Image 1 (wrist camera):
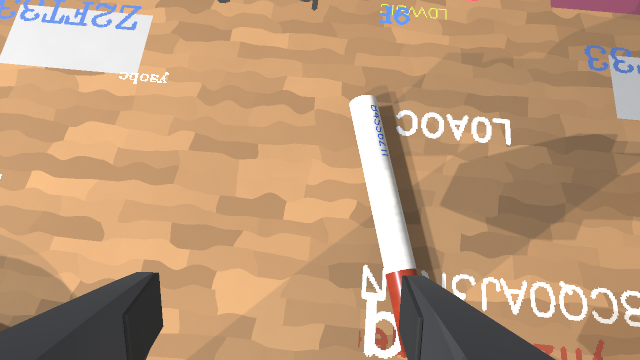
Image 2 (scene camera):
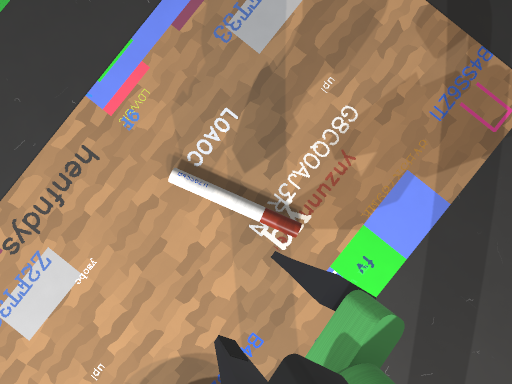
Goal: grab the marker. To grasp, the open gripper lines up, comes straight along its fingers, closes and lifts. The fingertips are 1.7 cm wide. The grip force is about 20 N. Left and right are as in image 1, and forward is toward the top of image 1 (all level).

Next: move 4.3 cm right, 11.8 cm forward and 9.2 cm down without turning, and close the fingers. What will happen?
It's held firmly, and lifts cleanly.
